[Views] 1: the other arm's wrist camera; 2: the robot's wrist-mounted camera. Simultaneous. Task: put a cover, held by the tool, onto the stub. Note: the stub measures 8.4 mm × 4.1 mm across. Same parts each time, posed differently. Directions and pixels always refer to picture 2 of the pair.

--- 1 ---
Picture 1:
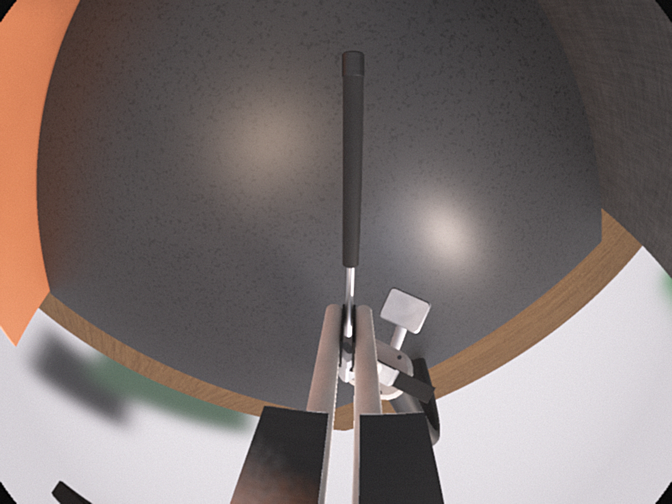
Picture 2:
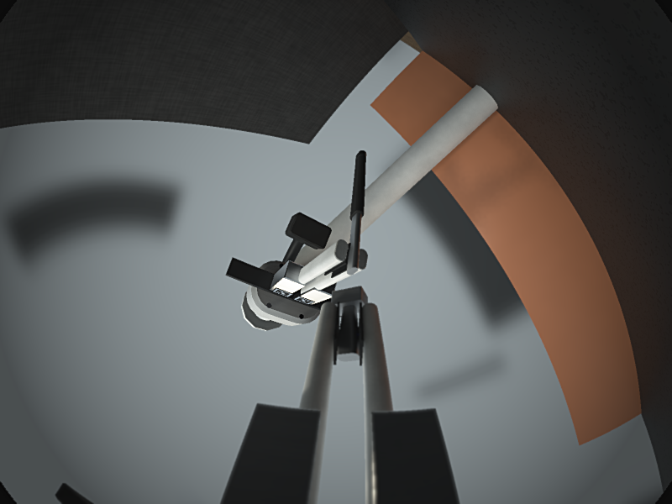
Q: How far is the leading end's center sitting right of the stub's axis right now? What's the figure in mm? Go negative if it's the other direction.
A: -0.1

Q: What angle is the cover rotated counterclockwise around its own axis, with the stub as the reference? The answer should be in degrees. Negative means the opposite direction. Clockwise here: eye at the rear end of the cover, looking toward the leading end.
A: -37

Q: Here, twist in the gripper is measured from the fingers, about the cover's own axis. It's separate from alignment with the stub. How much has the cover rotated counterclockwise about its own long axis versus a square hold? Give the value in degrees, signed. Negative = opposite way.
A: 21

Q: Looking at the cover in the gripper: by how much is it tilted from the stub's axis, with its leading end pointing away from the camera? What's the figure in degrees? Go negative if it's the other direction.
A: 5

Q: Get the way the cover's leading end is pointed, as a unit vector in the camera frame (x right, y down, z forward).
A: [0.05, -0.72, 0.69]

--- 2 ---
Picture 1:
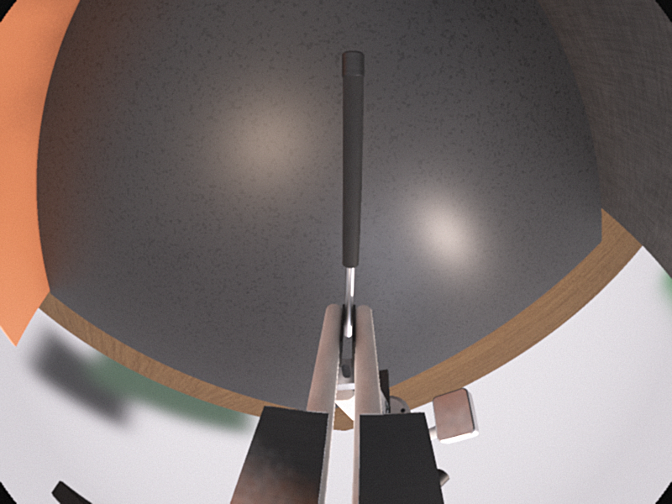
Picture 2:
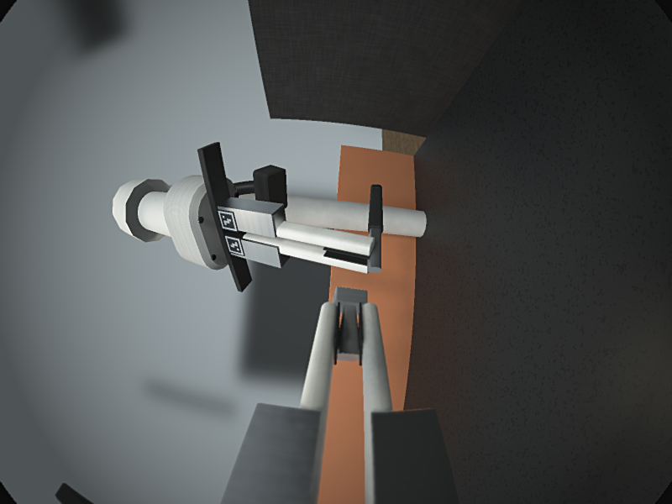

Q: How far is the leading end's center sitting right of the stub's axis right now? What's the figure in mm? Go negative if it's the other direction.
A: -12.0

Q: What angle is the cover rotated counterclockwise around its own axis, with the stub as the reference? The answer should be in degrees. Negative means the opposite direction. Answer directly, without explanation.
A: -11

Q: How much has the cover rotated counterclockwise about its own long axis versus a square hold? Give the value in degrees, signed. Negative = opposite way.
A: -11

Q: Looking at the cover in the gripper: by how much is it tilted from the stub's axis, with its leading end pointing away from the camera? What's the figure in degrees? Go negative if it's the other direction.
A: -9

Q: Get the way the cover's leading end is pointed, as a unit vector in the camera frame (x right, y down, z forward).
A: [0.05, -0.72, 0.69]

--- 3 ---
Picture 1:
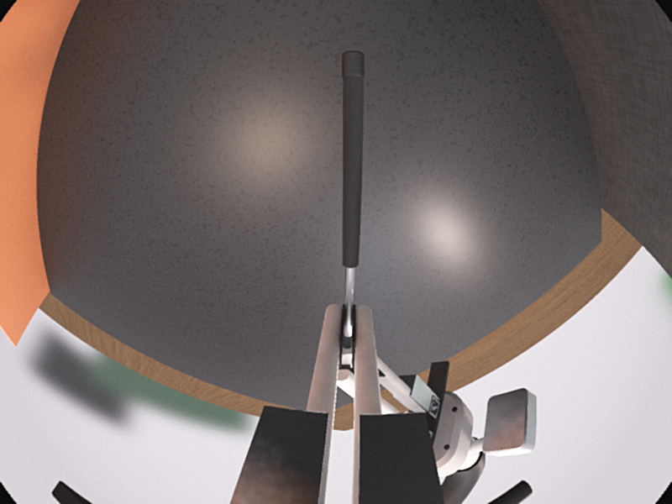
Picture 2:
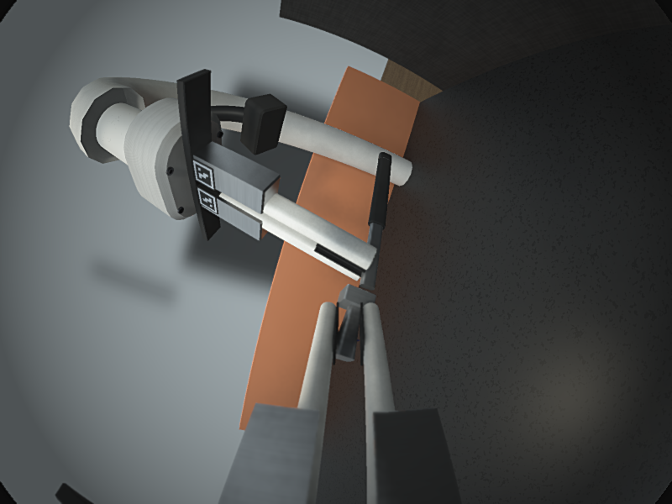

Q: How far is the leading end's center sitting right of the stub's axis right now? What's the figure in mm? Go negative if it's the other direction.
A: -4.1

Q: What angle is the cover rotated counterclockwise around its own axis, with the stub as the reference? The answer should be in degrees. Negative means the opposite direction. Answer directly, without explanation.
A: -4

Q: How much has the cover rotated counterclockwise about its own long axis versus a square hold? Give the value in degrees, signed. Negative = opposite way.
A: -23

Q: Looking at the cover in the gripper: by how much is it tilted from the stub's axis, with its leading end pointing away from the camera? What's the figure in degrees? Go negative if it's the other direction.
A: 1

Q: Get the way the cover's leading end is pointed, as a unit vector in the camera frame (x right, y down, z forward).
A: [0.25, -0.78, 0.57]

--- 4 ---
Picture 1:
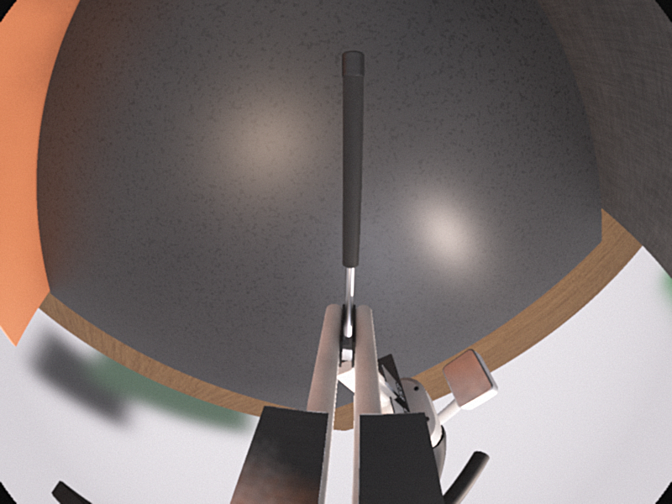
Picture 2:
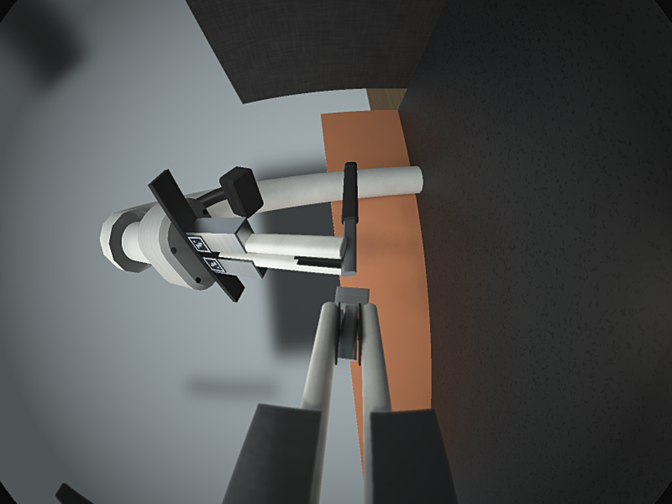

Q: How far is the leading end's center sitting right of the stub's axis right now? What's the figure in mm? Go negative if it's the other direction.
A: 2.7

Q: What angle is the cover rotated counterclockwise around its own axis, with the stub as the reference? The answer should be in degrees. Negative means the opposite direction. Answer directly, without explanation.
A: -5

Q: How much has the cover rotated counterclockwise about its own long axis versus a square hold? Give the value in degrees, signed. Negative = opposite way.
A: 5

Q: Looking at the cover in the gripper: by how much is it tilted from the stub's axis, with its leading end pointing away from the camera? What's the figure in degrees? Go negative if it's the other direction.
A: -15

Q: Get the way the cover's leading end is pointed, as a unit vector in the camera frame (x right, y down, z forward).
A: [0.13, -0.88, 0.46]

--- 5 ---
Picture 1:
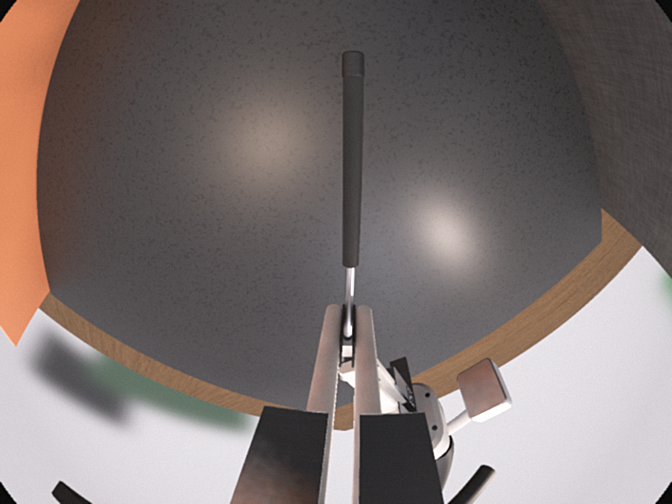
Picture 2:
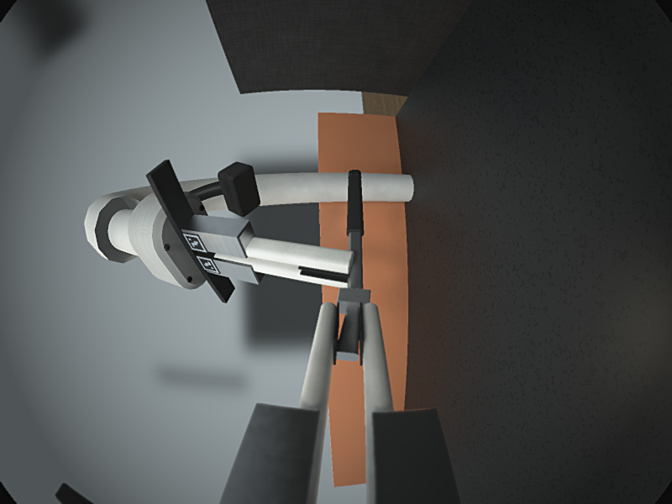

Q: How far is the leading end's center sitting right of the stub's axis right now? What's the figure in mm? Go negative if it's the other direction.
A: -0.1

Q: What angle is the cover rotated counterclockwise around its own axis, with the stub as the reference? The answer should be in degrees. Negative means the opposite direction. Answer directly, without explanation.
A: 0

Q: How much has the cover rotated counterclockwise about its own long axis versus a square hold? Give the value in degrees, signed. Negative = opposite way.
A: 2

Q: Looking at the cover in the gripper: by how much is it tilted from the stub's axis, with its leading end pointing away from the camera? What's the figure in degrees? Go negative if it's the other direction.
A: 2

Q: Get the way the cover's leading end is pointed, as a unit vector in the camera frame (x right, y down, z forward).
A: [0.15, -0.70, 0.70]

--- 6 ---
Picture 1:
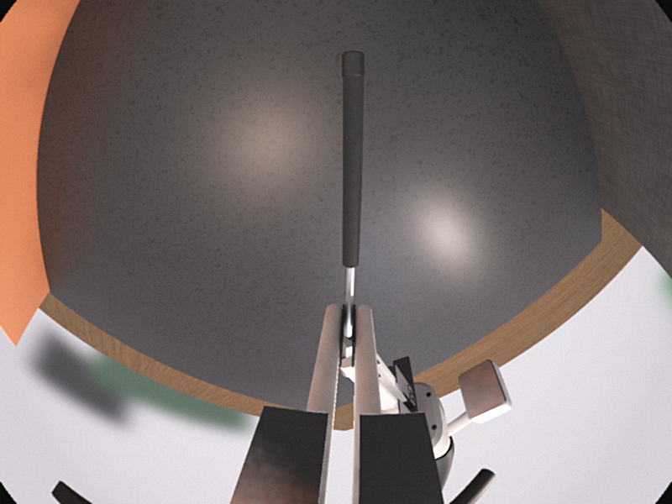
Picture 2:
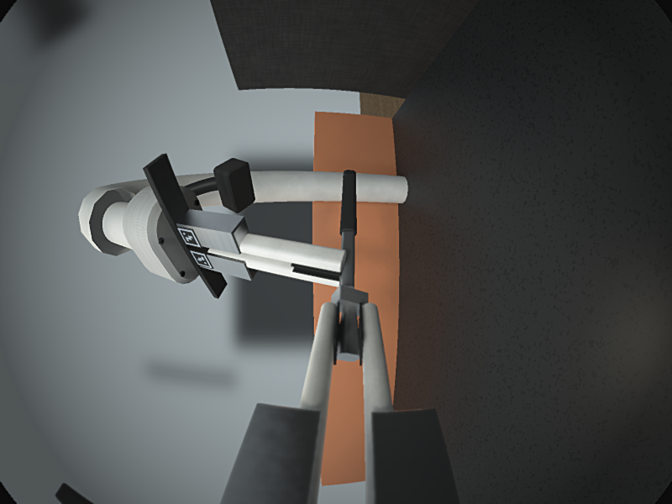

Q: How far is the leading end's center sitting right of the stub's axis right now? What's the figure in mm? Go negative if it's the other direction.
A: 1.6

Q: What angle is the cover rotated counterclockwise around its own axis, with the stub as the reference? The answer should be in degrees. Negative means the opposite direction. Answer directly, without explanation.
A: -26

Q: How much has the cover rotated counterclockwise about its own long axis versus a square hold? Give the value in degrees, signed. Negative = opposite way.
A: -26

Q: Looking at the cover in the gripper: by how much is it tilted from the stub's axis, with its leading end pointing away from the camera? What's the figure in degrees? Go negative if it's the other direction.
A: 0

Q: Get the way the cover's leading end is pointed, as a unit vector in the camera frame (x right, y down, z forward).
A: [0.05, -0.72, 0.69]
